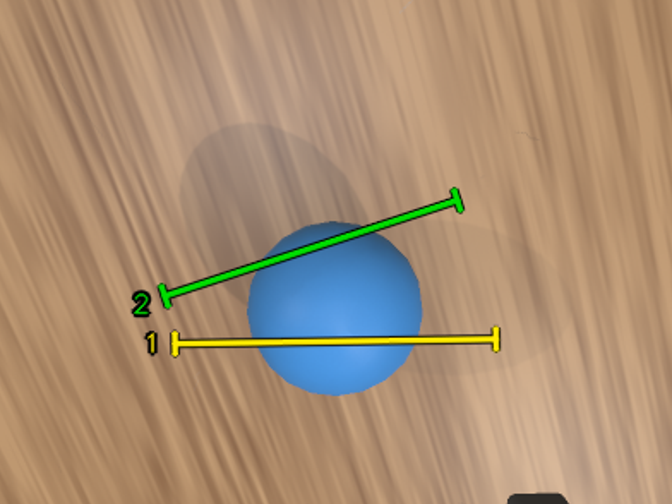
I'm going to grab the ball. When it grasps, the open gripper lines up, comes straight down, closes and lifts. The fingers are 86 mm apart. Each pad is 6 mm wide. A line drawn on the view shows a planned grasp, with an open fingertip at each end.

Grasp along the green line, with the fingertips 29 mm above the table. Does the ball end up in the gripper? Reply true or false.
false
